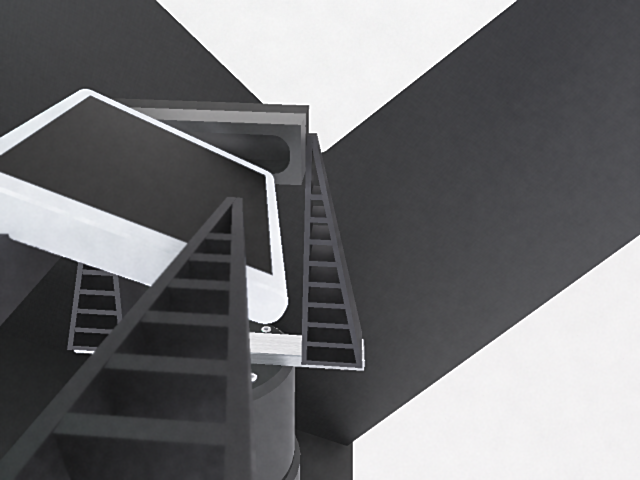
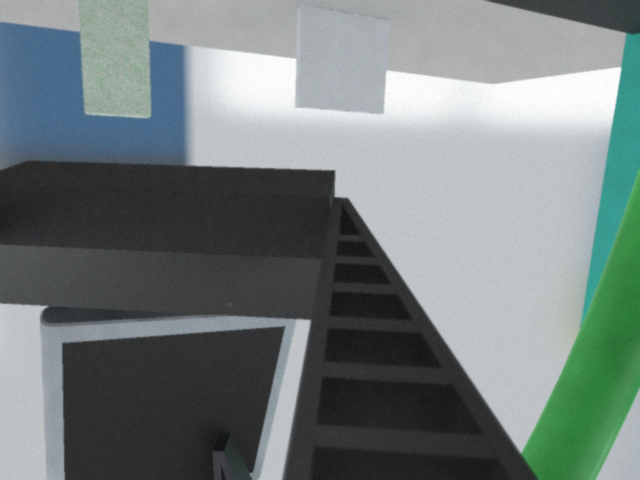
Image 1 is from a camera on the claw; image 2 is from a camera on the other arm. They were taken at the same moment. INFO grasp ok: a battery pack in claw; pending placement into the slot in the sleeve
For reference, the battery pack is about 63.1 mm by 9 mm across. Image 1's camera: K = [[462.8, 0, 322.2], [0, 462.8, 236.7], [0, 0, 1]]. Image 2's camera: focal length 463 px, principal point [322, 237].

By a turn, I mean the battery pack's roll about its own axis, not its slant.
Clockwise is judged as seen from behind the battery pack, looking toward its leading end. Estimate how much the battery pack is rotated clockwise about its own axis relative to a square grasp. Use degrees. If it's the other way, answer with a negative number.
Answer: 27.8
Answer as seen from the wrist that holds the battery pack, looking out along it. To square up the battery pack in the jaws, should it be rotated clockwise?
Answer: no
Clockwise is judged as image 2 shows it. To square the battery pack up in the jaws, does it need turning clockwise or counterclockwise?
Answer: clockwise
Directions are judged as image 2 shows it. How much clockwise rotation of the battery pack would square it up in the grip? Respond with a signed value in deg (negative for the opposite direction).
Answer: 27.8
